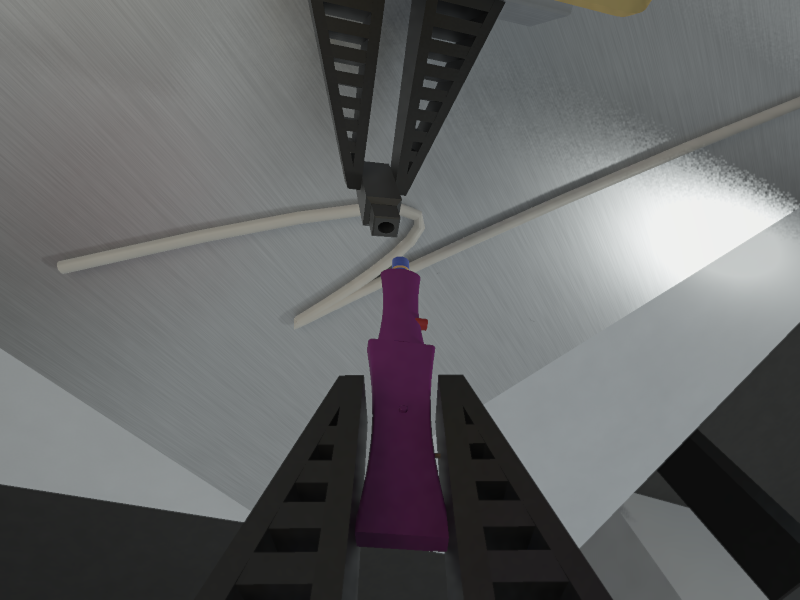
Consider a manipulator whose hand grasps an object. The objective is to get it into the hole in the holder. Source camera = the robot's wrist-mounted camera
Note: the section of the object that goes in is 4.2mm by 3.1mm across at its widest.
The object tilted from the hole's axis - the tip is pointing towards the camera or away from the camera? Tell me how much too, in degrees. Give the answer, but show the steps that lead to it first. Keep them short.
If it were straight, the object would be seen about 34° from end-on
It's seen about 31° from end-on
Its back end leans 34 - 31 = 3° towards the camera, so its tip points away from the camera
Final answer: 3 degrees away
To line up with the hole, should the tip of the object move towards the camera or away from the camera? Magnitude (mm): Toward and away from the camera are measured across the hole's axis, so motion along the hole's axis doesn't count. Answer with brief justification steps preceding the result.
Tip at [400, 261], hole at [386, 227]
Gap along the axis ≈ 15.0 mm
Pushed straight in, it lands at [391, 231]
Its miss has a component of 5.7 px away from the camera
Scale that way ≈ 3.3 px/mm
Offset = 5.7 / 3.3 = 1.7 mm
Final answer: 1.7 mm towards
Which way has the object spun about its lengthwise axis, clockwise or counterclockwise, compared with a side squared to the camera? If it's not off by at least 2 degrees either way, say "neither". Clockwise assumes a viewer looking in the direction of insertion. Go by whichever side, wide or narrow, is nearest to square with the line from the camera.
Clockwise
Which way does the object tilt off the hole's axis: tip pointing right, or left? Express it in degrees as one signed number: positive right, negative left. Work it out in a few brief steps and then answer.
Tip at [400, 261]
50 mm back along its center line: [401, 430]
If it were straight, that would be at [449, 431]
The difference has a component of 45.4 px left
At about 6.41 px/mm, that's 45.4 / 6.41 = 7.1 mm
Its back end leans asin(7.1 / 50) = 8° that way, so its tip points right
Final answer: 8
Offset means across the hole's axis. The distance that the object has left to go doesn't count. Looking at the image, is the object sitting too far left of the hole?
No
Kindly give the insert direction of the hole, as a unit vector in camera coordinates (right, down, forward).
[-0.16, -0.62, 0.77]
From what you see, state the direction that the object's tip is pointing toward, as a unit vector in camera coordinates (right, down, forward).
[-0.01, -0.61, 0.79]
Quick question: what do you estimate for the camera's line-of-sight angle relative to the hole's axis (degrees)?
29
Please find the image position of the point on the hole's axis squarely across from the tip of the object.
[394, 257]
